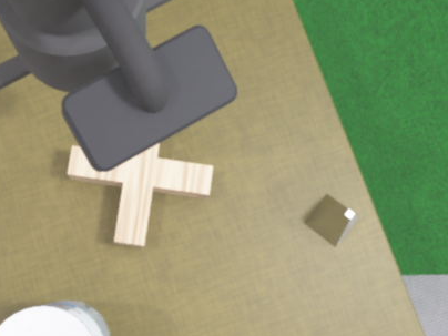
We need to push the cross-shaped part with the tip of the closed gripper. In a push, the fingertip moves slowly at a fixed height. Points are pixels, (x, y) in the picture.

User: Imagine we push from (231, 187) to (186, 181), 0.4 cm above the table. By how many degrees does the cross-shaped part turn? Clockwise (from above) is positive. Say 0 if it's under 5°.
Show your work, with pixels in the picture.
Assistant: In the picture, it goes mostly left.
The center of mass is at (140, 172).
The push's line passes through the center of mass.
Pushing left, through the center of mass, slides it with almost no turn.
Answer: 0
